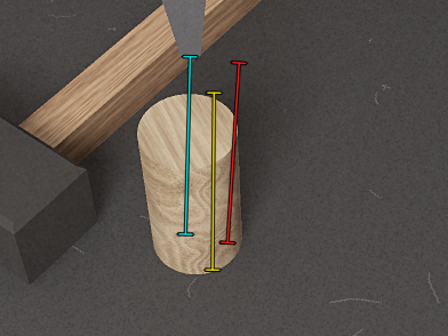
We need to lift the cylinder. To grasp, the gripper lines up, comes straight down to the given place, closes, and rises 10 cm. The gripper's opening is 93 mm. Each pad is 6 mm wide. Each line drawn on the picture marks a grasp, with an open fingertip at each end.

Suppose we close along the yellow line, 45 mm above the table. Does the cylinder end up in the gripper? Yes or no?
Yes
